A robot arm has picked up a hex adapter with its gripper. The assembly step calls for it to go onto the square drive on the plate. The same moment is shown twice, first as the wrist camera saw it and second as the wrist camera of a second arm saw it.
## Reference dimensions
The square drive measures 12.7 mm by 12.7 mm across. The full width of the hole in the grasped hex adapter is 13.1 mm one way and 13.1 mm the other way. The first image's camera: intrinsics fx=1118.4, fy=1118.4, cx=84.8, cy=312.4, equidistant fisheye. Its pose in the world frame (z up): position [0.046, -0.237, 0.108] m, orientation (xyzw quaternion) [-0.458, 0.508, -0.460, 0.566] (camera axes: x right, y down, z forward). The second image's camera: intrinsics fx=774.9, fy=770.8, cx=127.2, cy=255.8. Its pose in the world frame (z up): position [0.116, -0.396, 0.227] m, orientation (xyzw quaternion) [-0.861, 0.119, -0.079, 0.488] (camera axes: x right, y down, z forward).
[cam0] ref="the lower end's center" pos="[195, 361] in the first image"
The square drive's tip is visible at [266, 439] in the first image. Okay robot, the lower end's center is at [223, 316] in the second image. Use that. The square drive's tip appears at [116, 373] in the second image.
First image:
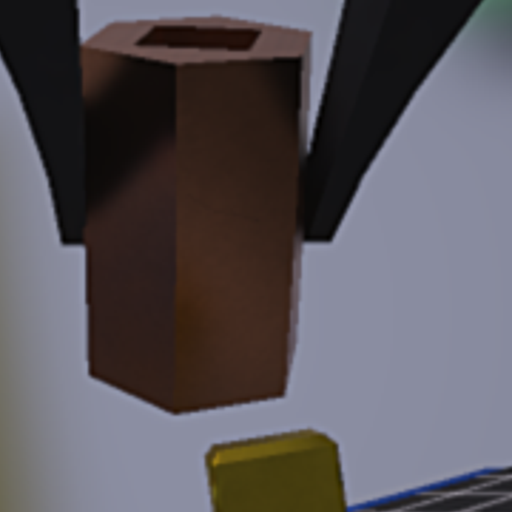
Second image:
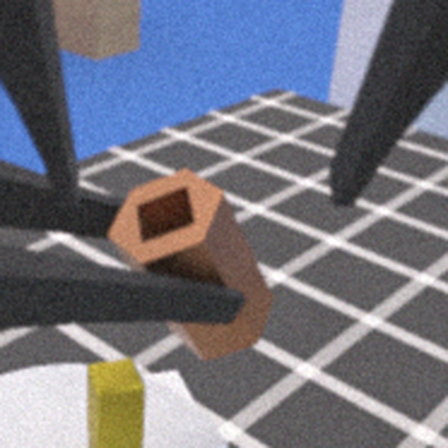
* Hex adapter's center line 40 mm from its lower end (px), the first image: [200, 52]
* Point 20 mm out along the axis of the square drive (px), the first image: [235, 244]
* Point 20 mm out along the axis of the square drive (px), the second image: [117, 309]
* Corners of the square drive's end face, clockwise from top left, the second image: [90, 363], [130, 357], [142, 382], [101, 390]
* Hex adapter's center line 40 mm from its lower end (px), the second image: [167, 219]
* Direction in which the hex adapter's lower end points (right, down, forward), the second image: [0.40, 0.61, 0.68]
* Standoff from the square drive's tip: 9 mm
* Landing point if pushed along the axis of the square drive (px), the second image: [220, 343]
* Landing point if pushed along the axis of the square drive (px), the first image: [206, 431]

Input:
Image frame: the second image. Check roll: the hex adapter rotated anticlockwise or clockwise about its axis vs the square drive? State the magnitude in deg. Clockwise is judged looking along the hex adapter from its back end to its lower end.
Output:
Clockwise, 14°

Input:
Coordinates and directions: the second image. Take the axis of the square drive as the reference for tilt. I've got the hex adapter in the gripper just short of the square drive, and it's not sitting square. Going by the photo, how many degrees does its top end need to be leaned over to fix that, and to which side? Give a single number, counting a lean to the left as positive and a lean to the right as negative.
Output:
-23°

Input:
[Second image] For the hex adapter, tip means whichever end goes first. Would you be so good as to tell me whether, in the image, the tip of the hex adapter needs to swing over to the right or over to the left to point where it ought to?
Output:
It needs to swing 23° over to the left.

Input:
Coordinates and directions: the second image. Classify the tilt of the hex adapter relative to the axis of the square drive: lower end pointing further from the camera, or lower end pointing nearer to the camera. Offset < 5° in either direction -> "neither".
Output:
Further

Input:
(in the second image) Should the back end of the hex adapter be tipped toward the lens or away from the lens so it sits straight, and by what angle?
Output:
Away from the lens, 19°

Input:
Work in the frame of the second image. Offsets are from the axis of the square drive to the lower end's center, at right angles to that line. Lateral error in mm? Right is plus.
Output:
27 mm

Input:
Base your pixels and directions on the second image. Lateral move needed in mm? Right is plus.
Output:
-27 mm

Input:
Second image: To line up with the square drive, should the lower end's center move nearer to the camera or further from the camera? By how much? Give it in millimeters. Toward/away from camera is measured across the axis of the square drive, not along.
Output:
Nearer, 15 mm

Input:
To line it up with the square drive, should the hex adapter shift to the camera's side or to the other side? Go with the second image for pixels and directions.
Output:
the camera's side

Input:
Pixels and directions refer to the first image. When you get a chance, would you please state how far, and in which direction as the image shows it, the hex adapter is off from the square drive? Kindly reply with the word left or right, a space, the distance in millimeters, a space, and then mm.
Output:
left 7 mm

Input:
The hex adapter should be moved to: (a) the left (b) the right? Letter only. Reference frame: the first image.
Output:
b
